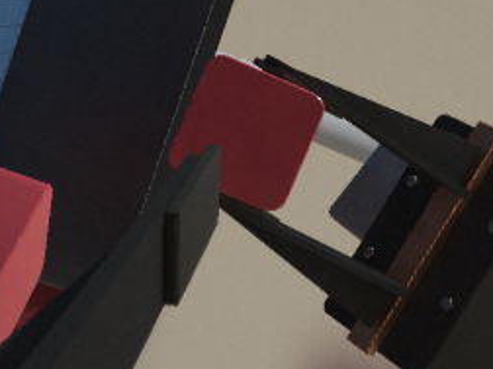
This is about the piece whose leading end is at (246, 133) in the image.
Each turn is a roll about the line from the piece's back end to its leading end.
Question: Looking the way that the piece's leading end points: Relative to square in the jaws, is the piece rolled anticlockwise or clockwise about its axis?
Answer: Clockwise
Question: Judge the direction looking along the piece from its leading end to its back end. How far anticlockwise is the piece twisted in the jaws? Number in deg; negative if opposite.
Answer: 8
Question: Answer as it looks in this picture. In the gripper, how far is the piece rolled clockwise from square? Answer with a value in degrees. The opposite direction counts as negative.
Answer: -8
